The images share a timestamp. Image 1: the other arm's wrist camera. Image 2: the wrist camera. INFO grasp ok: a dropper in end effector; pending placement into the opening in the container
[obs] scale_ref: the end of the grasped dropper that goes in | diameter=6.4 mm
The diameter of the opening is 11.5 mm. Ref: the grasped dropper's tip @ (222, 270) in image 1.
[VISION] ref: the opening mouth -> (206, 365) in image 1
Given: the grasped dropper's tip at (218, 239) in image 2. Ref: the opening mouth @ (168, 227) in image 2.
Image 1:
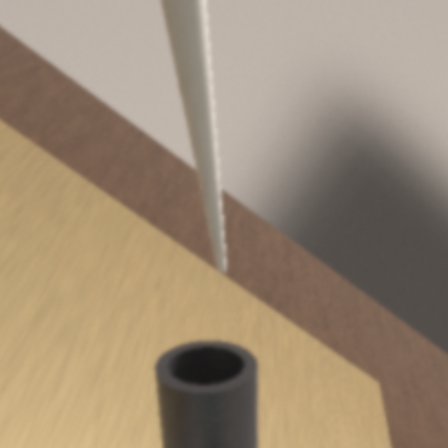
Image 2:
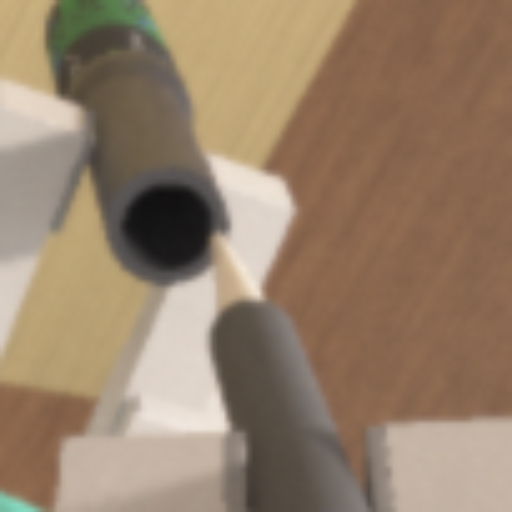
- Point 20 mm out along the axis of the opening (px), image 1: (199, 230)
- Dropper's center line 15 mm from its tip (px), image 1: (205, 158)
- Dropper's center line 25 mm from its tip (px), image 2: (236, 294)
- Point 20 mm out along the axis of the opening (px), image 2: (189, 286)
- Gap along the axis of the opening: 12.5 mm
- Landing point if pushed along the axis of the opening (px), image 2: (203, 204)
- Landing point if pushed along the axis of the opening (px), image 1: (224, 350)
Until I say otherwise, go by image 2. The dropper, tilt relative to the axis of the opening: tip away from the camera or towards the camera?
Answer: Away
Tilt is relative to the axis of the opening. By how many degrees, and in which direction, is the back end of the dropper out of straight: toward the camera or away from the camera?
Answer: 8°, toward the camera
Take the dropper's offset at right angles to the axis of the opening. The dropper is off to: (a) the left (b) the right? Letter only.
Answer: b
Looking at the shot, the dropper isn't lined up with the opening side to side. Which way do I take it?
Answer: Left
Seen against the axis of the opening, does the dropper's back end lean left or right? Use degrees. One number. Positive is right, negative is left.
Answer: -1
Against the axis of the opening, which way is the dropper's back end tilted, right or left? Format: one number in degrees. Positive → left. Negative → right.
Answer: 1
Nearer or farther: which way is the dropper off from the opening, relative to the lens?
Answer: Nearer
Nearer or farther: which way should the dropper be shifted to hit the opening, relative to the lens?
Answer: Farther
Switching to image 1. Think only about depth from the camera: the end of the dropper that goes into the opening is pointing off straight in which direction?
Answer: Toward the camera
